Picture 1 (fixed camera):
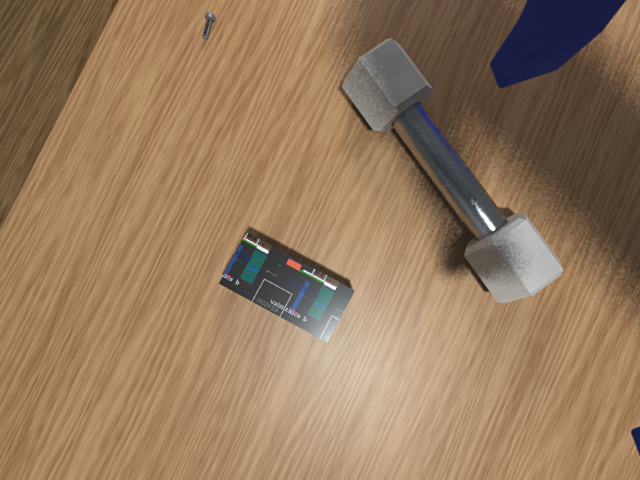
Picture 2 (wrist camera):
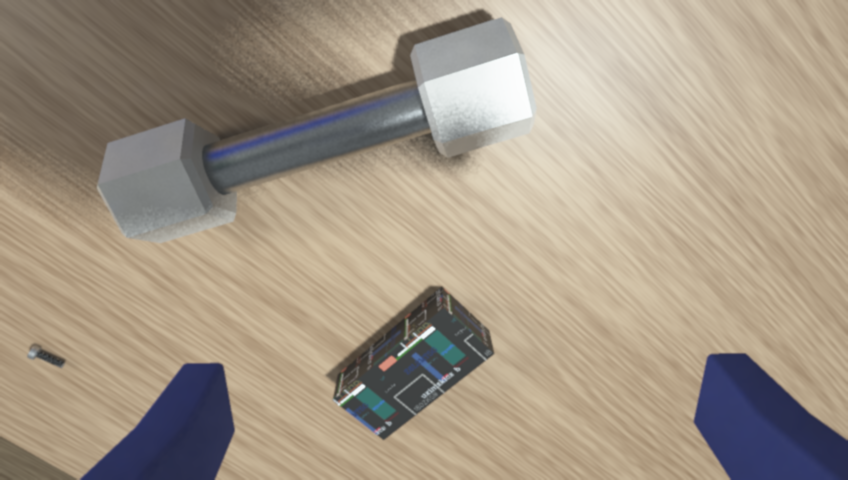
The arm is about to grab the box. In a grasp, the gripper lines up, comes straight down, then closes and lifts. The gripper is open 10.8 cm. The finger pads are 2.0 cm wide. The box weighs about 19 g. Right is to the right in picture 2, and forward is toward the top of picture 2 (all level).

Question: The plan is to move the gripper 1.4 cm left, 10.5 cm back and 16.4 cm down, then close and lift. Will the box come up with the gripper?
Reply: Yes

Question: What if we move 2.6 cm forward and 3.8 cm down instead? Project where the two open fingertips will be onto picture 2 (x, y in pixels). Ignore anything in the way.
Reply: [257, 232] and [655, 225]

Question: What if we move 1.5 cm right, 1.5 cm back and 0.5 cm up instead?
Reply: [295, 464] and [761, 455]

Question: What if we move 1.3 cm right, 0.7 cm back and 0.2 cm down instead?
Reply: [291, 417] and [744, 409]

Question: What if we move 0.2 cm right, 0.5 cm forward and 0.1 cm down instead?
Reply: [238, 379] and [713, 370]

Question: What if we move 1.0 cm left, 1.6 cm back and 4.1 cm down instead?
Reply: [242, 356] and [597, 350]

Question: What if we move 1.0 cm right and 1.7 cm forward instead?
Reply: [264, 335] and [758, 326]

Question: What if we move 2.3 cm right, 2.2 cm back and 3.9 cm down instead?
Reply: [352, 374] and [705, 368]

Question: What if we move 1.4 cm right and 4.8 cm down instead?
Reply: [322, 297] and [676, 290]
